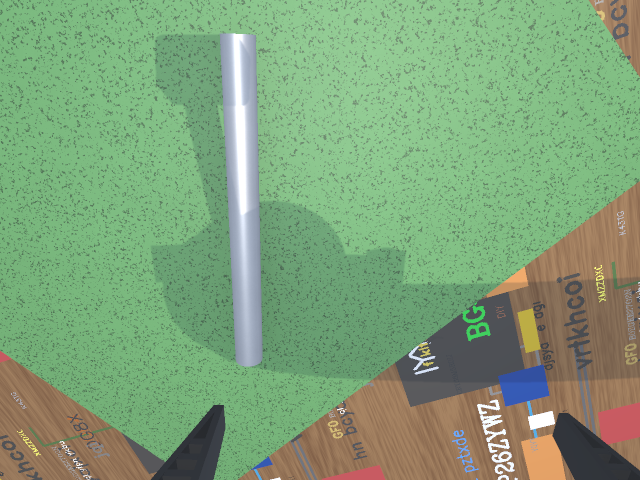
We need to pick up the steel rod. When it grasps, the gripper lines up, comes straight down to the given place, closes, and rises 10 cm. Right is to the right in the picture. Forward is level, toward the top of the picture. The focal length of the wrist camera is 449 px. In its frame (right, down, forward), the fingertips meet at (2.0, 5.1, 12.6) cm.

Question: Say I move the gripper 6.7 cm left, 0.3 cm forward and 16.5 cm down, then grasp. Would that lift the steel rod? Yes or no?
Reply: Yes

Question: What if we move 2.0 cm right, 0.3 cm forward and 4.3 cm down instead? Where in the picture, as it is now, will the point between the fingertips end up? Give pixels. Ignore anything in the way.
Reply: (428, 326)

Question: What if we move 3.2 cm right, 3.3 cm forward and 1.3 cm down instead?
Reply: (506, 295)

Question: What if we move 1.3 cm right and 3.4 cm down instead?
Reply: (415, 347)

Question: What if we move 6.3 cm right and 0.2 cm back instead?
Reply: (613, 428)

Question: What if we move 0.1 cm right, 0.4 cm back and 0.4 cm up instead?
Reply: (395, 442)

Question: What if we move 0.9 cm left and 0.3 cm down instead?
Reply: (357, 411)
